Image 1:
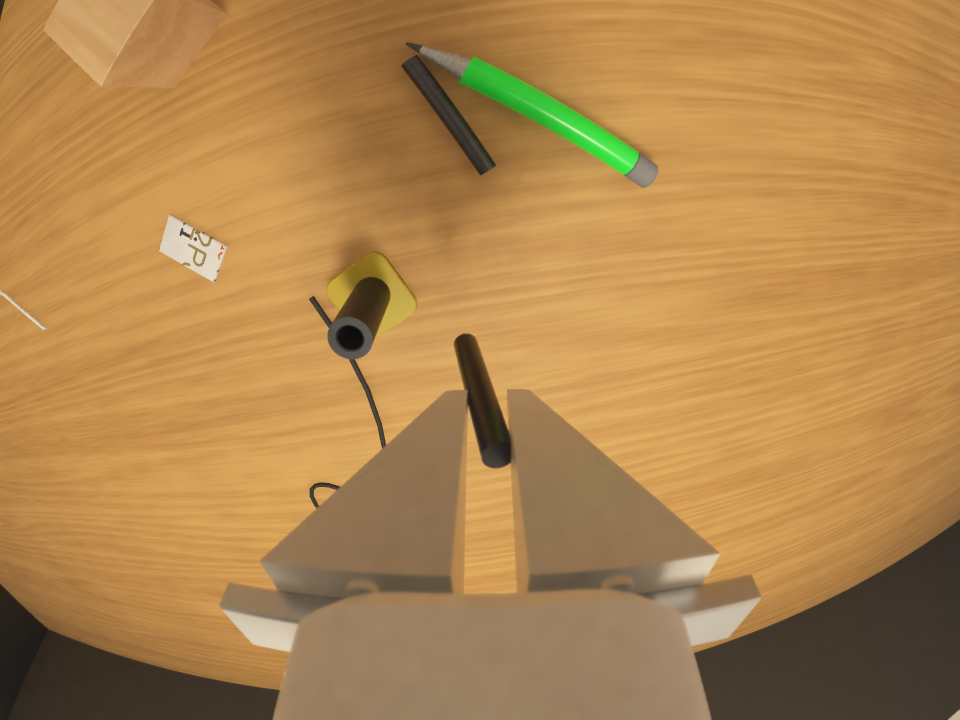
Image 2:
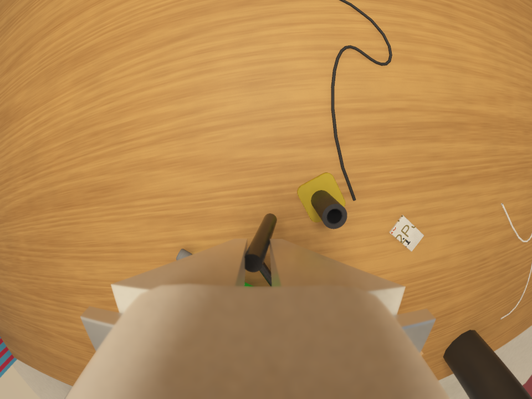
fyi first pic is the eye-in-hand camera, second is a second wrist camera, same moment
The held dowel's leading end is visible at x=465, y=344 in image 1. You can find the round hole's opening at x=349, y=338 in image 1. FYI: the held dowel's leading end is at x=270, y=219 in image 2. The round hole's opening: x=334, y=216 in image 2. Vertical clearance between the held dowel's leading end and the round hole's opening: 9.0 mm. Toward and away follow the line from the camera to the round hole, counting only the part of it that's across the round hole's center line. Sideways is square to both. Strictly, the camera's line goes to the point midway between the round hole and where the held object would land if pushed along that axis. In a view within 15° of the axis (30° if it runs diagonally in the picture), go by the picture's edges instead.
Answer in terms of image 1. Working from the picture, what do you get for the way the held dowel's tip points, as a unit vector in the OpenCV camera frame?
[-0.16, -0.49, 0.86]
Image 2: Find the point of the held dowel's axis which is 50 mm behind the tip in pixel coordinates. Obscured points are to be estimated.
x=256, y=252
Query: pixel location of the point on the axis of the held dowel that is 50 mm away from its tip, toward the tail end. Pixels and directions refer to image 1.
x=491, y=430
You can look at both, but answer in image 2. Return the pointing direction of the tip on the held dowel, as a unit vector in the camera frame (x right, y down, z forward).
[0.15, -0.23, 0.96]
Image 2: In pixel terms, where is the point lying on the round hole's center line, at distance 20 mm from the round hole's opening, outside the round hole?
x=342, y=226
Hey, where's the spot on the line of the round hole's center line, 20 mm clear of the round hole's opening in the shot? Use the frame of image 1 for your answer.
x=337, y=364
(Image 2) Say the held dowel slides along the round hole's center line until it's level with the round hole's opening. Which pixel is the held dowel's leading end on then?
x=270, y=215
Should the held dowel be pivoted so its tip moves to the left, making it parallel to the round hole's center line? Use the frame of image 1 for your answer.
No
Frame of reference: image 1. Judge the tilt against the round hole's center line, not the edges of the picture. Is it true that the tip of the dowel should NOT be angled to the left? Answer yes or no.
yes
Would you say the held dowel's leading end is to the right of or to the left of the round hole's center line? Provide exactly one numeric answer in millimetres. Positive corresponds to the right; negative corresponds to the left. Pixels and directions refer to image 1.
42.4
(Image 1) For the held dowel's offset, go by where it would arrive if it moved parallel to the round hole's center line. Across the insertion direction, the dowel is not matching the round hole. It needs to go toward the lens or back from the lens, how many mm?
Back from the lens, 14.2 mm.
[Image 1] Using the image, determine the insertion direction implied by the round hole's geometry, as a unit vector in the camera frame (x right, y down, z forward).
[-0.03, -0.49, 0.87]
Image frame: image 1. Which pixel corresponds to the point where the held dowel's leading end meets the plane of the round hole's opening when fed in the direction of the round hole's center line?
x=465, y=333
